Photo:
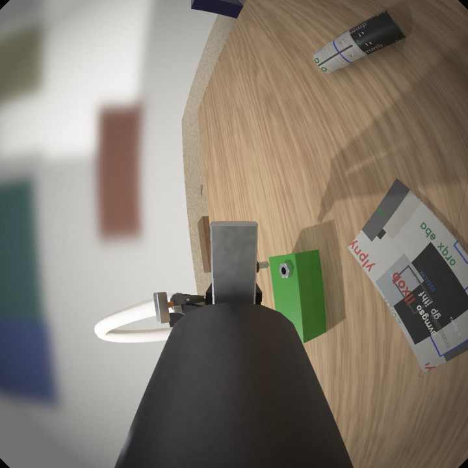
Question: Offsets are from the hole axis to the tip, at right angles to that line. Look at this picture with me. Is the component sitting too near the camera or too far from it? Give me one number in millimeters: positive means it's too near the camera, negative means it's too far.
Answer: -10.7 mm
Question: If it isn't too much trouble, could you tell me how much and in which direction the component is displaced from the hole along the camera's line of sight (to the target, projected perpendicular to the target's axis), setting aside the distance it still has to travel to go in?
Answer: 10.7 mm away from the camera
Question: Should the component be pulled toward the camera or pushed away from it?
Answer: pulled
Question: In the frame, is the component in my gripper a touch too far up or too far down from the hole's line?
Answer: up
